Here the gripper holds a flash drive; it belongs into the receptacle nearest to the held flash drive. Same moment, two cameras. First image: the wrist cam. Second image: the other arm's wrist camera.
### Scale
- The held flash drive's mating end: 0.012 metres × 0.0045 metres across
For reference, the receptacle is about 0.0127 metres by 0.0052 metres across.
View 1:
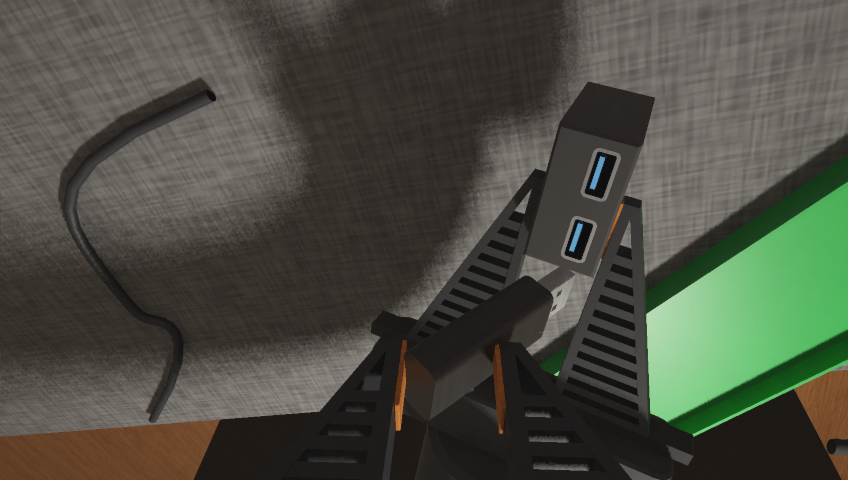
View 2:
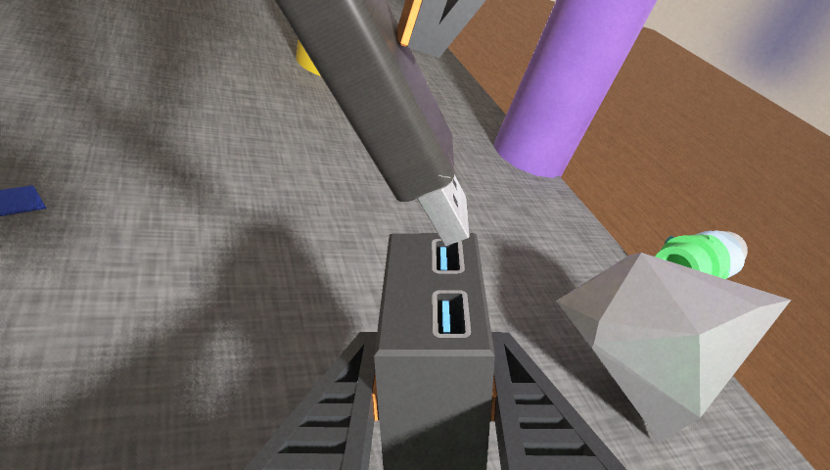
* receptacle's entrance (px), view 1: [578, 240]
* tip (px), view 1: [563, 285]
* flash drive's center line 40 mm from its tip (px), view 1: [451, 363]
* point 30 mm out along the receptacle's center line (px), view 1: [556, 296]
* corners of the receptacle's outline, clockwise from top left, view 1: [575, 218], [593, 224], [581, 260], [563, 254]
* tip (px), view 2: [456, 221]
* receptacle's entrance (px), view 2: [450, 312]
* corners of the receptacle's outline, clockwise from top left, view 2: [437, 293], [462, 293], [465, 334], [437, 334]
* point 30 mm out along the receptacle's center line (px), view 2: [452, 173]
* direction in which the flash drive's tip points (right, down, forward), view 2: [0.44, 0.71, 0.55]
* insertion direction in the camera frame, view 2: [0.02, 0.86, 0.51]
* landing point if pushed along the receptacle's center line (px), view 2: [454, 319]
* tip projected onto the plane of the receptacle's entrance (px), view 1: [578, 246]

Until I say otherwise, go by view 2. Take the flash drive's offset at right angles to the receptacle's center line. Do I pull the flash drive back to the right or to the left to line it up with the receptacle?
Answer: left

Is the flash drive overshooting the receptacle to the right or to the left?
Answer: right

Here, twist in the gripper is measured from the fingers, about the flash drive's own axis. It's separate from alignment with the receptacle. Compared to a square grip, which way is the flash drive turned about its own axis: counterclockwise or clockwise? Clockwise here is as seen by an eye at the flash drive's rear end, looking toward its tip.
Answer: clockwise

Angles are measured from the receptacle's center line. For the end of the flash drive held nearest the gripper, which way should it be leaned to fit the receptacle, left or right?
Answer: right

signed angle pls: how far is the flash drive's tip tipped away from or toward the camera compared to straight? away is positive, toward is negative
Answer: +9°

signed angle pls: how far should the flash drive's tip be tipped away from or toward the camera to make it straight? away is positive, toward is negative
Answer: -9°

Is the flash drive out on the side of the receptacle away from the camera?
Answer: No

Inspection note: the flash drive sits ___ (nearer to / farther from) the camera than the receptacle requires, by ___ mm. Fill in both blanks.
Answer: Nearer to, 1.9 mm

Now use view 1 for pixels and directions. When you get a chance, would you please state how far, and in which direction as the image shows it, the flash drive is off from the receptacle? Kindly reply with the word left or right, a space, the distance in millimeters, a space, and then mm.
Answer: right 0.7 mm

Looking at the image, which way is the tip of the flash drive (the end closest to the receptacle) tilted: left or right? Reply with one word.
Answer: right

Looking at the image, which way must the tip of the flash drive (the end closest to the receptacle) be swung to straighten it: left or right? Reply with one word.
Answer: left
